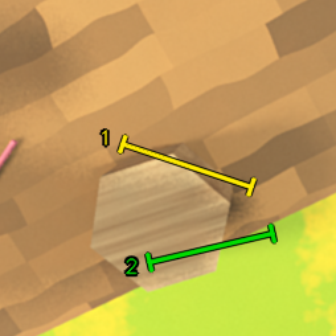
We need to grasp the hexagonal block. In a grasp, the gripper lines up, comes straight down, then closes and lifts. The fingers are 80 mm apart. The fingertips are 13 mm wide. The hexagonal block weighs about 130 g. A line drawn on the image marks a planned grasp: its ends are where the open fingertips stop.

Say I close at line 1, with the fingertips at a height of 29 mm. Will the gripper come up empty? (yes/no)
yes
